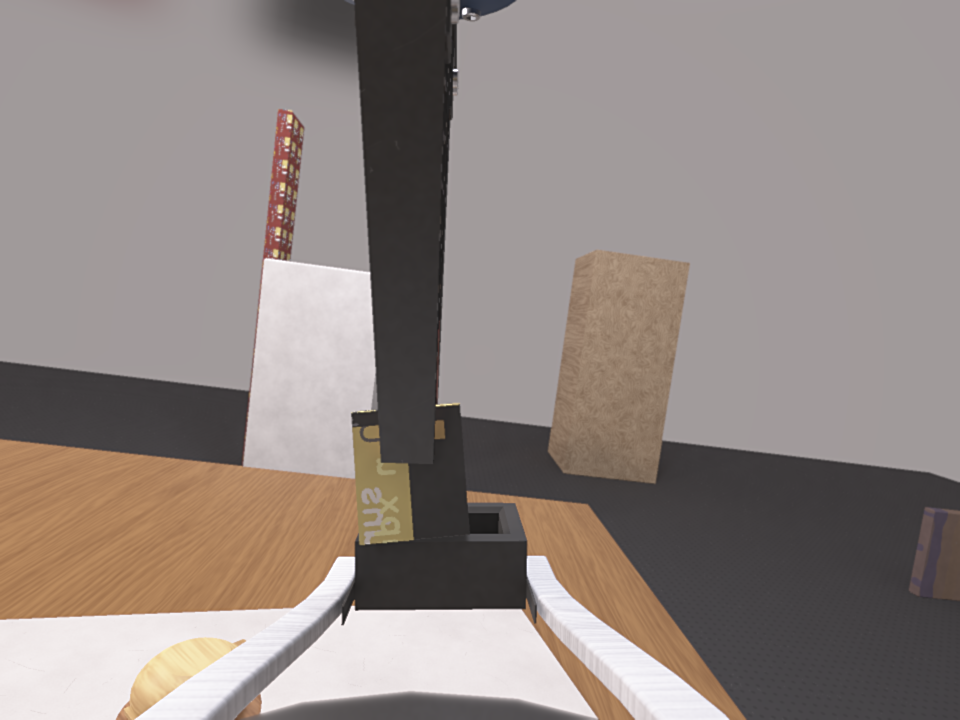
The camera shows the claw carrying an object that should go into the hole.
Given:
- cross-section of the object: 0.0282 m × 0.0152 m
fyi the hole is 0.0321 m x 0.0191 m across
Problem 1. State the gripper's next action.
Swing the object's tail end 5 degrees right and 8 degrees toward the camera, pivoting on its leading end. Move the object 8.7 mm right and 15.5 mm away from the camera. Then guide it straight in.

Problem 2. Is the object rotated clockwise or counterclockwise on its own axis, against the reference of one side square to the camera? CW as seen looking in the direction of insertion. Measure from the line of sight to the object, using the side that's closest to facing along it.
clockwise

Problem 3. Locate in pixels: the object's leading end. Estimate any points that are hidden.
(417, 532)

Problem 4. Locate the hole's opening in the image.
(448, 519)

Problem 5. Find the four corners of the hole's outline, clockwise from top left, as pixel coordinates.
(397, 508), (499, 508), (504, 531), (390, 532)

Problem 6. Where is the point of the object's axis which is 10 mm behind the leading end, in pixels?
(414, 494)

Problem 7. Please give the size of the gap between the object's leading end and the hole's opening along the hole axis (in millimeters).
2.4

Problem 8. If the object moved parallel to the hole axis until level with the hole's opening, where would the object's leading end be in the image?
(417, 541)
